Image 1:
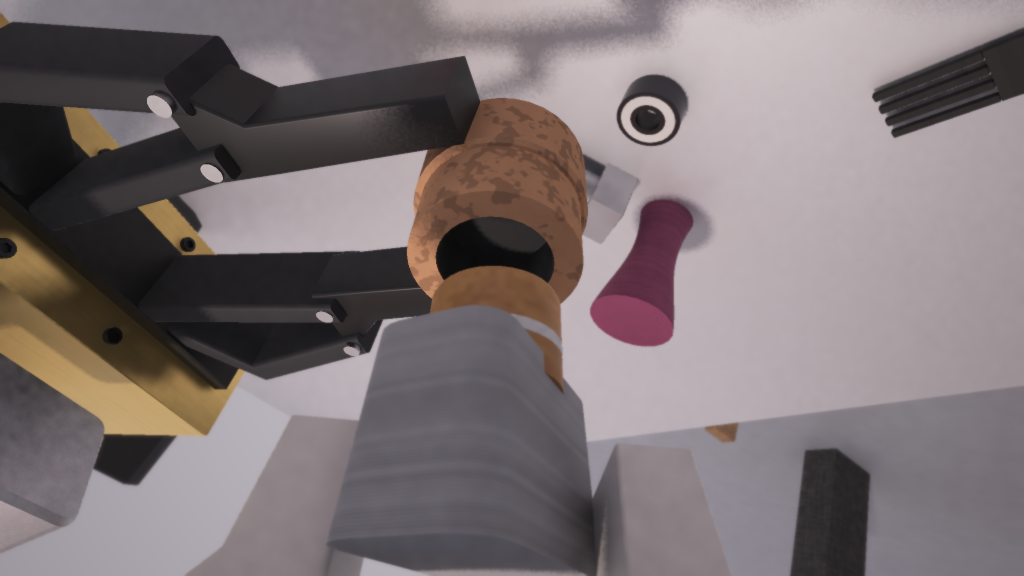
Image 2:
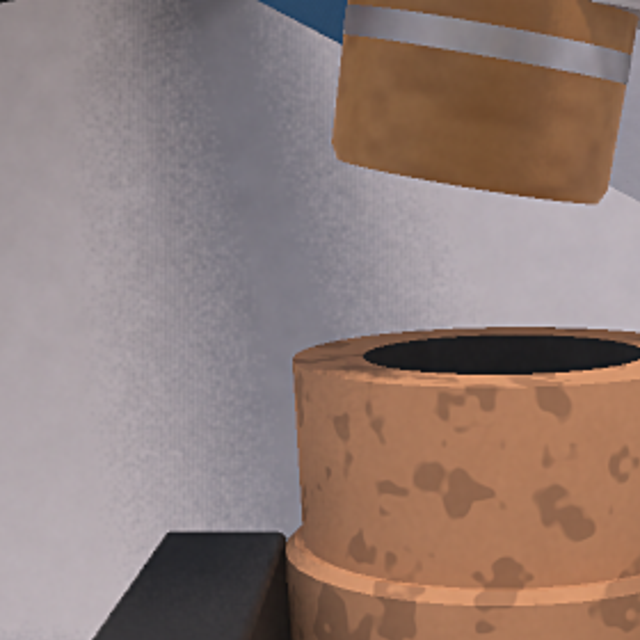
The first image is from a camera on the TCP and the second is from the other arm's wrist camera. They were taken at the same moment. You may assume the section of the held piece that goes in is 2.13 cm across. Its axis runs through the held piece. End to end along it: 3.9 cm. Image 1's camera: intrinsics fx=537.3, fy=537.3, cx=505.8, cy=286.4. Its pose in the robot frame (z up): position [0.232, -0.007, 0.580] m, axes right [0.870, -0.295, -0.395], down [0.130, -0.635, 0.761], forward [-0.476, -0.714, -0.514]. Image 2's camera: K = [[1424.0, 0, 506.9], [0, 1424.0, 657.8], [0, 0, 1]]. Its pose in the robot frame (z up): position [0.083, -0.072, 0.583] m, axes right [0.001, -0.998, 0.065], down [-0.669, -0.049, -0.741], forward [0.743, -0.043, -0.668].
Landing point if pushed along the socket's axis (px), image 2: (471, 349)
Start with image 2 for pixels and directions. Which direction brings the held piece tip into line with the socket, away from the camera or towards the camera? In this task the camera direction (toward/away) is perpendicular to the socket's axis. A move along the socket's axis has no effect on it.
Towards
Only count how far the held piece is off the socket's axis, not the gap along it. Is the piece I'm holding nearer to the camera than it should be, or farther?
It's farther than it should be.
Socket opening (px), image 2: (504, 353)
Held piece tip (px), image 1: (496, 302)
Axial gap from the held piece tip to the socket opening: 12.8 mm
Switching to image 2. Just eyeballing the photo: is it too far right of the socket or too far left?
It's too far left.
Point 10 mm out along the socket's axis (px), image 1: (490, 302)
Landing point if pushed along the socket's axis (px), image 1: (501, 251)
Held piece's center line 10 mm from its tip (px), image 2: (489, 40)
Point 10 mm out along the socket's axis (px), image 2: (503, 219)
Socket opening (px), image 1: (494, 264)
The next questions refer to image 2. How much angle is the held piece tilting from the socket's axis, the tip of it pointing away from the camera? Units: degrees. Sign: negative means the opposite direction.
1
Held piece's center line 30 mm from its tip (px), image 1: (487, 488)
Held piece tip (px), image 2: (468, 180)
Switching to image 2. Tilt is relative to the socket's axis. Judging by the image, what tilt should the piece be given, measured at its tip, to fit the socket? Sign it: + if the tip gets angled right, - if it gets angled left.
10°
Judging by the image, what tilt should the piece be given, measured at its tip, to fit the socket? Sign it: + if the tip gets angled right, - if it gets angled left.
10°
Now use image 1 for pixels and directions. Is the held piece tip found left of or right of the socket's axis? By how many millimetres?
Right, 1.0 mm
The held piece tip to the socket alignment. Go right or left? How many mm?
Left, 1.0 mm
